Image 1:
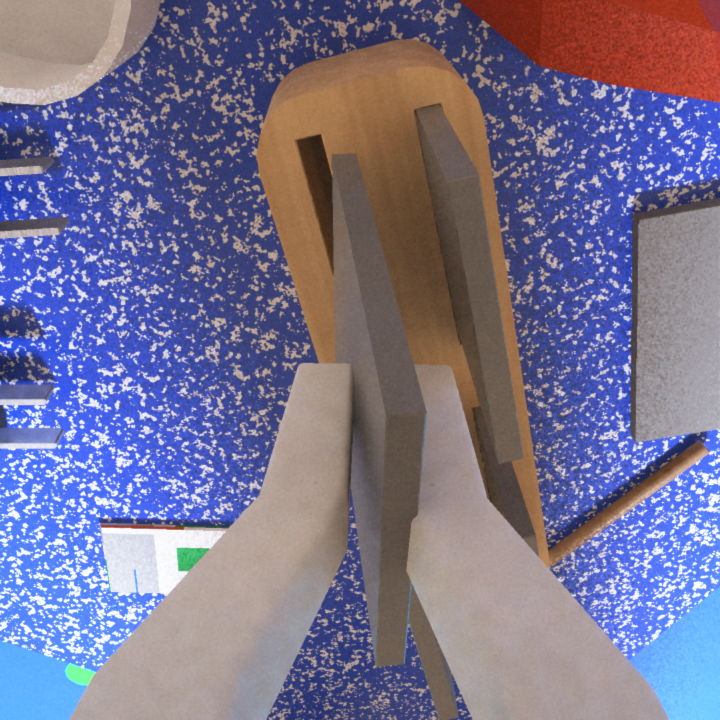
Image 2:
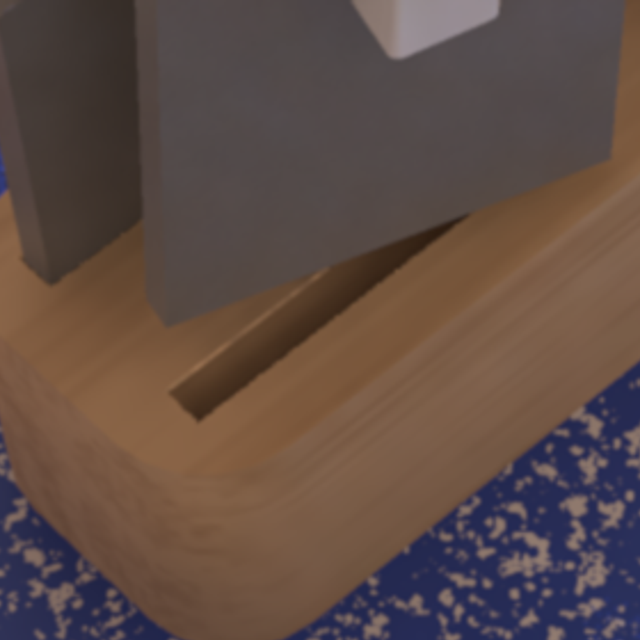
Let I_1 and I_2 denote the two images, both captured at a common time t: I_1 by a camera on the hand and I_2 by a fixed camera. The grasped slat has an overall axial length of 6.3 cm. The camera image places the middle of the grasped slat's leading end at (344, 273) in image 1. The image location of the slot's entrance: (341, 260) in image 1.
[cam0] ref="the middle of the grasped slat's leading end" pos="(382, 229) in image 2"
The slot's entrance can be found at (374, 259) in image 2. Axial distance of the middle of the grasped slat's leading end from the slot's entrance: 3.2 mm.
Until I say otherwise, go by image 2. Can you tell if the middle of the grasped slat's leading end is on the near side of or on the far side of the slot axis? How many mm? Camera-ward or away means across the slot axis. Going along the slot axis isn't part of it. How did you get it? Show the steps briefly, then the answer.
Image 2: leading end at (382, 229), slot at (374, 259)
Image 1: leading end at (344, 273), slot at (341, 260)
Let g be the gap along the axis, d the offset away from image 2's camera, and s the offset to the right in image 2
s ≈ 1.0 mm
In image 2 it looks 2.6 mm out along the axis: 0.59 g + 0.81 d = 2.6
In image 1 it looks 0.4 mm across the axis (right is positive): 0.9 d - 0.43 s = 0.4
Solving: g = 3.1 mm, d = 0.9 mm
Answer: 0.9 mm to the far side

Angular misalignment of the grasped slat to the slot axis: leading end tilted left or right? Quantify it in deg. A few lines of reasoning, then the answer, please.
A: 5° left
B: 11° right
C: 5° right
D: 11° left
Leading end at (382, 229)
20 mm back along its center line: (387, 70)
If it were straight, that would be at (370, 93)
The difference has a component of 18.7 px right
At about 11.48 px/mm, that's 18.7 / 11.48 = 1.6 mm
Its tail end leans asin(1.6 / 20) = 5° that way, so its leading end points left
Answer: A

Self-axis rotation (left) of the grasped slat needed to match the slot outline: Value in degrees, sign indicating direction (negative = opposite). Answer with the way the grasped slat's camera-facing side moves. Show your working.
Across its leading end, its midline runs from (156, 315) to (599, 147)
Matched to the slot, that would run from (189, 352) to (565, 113)
So it's rolled about 13° left
Answer: -13

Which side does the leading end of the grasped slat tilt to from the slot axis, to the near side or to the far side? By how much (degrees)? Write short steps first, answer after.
If it were straight, the grasped slat would be seen about 36° from end-on
It's seen about 44° from end-on
Its tail end leans 44 - 36 = 8° to the far side, so its leading end points to the near side
Answer: 8° to the near side
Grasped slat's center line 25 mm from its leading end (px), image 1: (360, 357)
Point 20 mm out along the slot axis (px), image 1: (343, 309)
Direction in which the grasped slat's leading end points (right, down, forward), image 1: [-0.11, -0.62, 0.78]
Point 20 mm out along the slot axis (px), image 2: (362, 125)
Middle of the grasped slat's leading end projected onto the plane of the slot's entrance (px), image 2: (384, 249)
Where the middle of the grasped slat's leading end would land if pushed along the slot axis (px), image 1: (344, 266)
